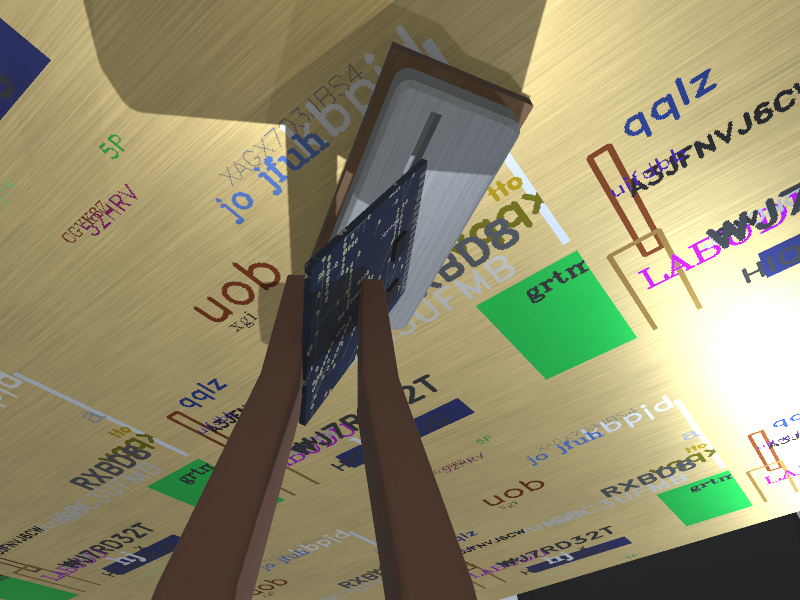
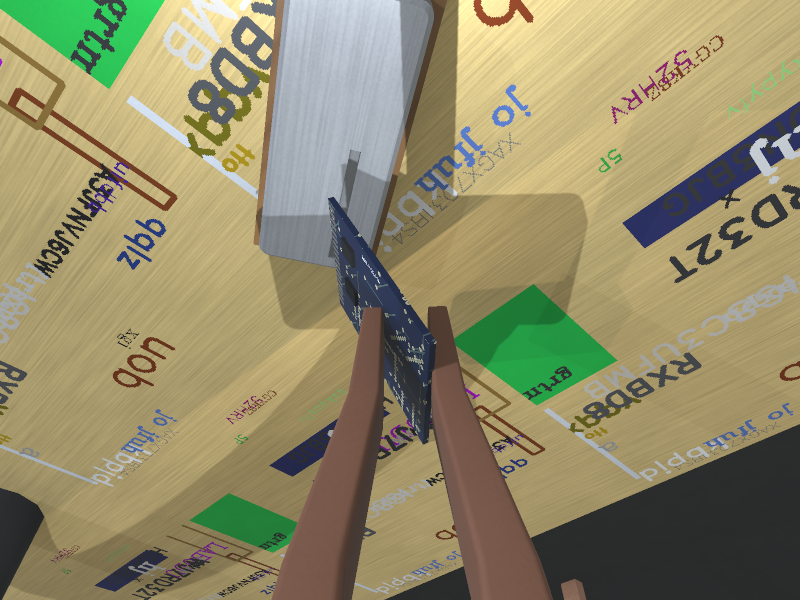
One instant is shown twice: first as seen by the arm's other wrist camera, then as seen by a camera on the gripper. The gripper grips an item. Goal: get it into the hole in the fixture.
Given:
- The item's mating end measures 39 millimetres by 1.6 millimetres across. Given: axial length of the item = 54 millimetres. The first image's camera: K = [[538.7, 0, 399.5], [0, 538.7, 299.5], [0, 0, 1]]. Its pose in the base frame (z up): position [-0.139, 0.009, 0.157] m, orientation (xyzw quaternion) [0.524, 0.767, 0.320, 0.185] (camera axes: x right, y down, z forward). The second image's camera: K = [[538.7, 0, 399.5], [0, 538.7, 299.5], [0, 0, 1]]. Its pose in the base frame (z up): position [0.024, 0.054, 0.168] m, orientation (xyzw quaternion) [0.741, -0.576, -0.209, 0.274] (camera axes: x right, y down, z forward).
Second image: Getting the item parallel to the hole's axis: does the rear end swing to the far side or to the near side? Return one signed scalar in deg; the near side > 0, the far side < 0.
0.3
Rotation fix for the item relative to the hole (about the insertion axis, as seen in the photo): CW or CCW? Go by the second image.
CW
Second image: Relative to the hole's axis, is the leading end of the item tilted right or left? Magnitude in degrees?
Left, 26.9°
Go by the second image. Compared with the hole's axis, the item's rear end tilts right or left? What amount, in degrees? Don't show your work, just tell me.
Right, 26.9°
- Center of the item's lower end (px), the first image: (412, 230)
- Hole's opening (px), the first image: (407, 175)
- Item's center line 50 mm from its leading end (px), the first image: (316, 341)
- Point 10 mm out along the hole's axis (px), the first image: (409, 194)
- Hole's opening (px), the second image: (343, 208)
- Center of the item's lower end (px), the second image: (336, 254)
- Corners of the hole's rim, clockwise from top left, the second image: (350, 149), (361, 151), (337, 258), (327, 257)
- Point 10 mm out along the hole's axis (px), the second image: (340, 225)
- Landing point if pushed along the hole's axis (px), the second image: (343, 206)
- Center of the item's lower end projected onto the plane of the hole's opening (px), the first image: (406, 177)
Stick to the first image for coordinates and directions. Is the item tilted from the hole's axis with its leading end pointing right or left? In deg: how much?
Right, 24.0°
